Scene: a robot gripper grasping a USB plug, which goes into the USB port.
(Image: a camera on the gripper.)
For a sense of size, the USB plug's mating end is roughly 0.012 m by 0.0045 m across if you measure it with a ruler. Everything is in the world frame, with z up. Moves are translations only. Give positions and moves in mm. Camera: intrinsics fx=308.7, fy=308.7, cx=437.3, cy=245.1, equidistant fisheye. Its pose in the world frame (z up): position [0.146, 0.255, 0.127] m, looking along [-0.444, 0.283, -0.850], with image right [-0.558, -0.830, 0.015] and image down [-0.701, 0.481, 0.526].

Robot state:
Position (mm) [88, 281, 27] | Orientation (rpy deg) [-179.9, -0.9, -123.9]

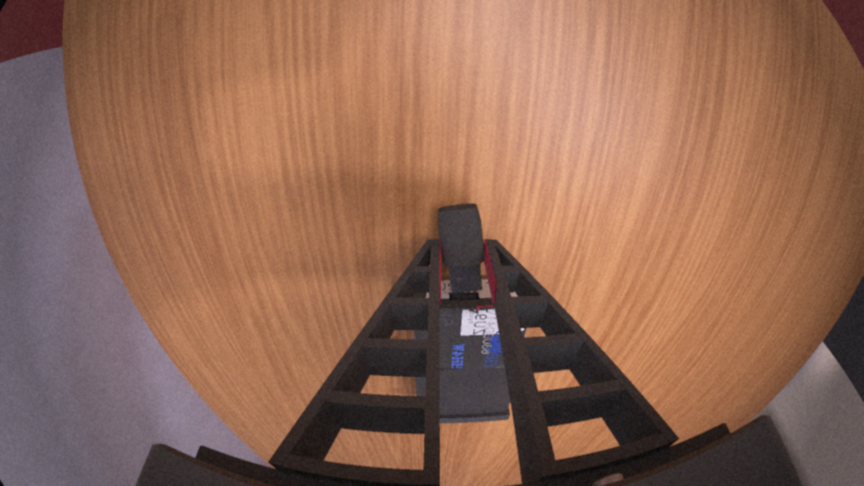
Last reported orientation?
[-179.9, -0.9, -123.9]
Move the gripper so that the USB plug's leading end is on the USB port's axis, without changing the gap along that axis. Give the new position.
[88, 282, 27]
